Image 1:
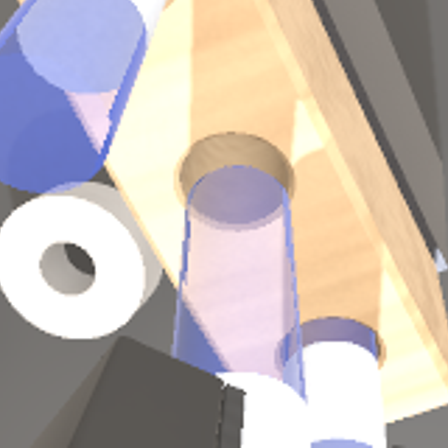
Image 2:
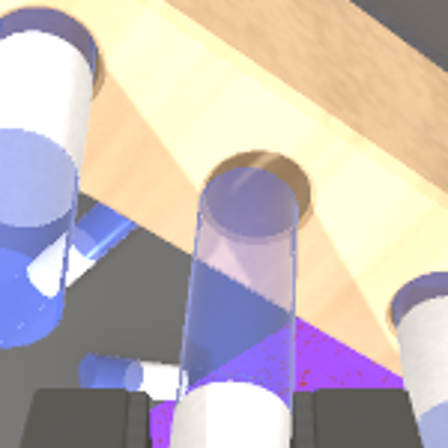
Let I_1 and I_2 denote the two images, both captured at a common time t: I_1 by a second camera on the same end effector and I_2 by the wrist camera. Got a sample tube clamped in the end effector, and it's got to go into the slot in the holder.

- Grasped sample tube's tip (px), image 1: [238, 202]
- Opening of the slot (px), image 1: [234, 183]
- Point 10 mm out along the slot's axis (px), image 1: [227, 233]
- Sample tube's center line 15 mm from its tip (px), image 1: [237, 287]
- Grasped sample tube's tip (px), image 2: [248, 204]
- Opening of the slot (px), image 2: [258, 198]
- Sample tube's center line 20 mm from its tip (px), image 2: [239, 328]
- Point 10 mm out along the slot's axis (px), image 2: [260, 256]
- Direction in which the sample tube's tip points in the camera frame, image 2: [0.06, -0.72, 0.70]
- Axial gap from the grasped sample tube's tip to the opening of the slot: 2.1 mm
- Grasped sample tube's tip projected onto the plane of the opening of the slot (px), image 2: [248, 192]
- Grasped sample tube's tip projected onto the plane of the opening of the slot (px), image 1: [239, 192]
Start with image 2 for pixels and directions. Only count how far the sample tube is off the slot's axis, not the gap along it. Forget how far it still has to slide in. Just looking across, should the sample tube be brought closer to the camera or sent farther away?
farther away
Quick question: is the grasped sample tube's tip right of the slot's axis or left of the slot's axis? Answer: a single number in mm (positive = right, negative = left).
-1.0
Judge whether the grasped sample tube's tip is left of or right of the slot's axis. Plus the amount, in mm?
1.0 mm left
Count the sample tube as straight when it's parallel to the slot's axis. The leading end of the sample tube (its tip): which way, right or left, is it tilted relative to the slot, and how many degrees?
Right, 3°
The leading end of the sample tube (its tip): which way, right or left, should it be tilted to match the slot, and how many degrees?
Left, 3°
